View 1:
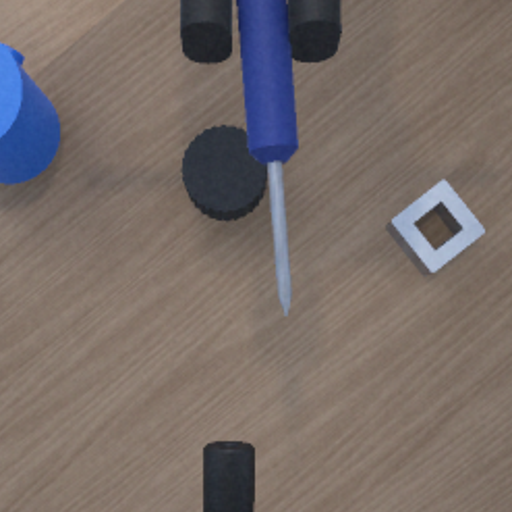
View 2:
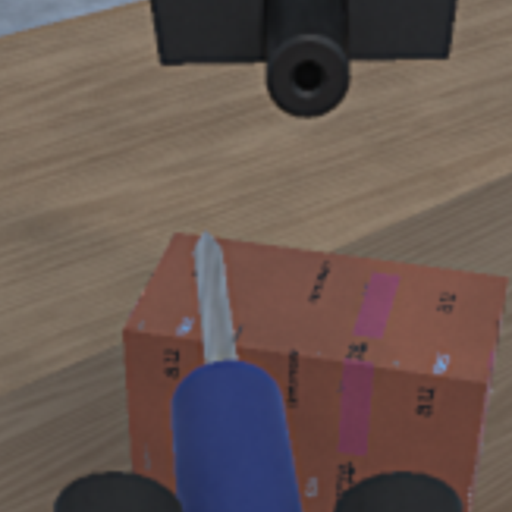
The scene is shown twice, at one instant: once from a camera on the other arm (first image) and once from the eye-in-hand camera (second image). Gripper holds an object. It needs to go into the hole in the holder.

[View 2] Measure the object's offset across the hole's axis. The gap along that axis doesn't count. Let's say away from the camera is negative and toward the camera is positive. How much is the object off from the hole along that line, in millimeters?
-4.5 mm

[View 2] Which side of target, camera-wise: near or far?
Far.

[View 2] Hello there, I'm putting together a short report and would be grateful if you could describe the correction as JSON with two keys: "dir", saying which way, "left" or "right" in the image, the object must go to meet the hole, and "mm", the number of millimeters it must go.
{"dir": "right", "mm": 7.8}

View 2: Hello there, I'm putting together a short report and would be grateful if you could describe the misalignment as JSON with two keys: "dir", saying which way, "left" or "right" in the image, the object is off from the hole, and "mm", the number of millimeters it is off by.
{"dir": "left", "mm": 7.8}

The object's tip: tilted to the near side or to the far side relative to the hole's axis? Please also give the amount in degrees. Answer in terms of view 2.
0°

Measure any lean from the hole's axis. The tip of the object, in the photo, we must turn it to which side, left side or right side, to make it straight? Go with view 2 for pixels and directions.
right

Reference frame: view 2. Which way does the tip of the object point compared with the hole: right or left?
Left
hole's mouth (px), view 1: [229, 445]
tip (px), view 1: [286, 316]
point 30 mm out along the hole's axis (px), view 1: [229, 217]
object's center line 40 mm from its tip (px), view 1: [263, 19]
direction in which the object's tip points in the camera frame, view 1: [0.08, 0.99, 0.06]
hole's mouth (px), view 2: [308, 79]
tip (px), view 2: [205, 232]
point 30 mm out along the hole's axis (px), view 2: [321, 264]
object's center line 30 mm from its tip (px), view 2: [236, 482]
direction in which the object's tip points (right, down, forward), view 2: [-0.09, -0.65, 0.75]
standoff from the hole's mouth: 17.0 mm
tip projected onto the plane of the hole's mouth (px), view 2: [211, 133]
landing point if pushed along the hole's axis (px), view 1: [285, 439]
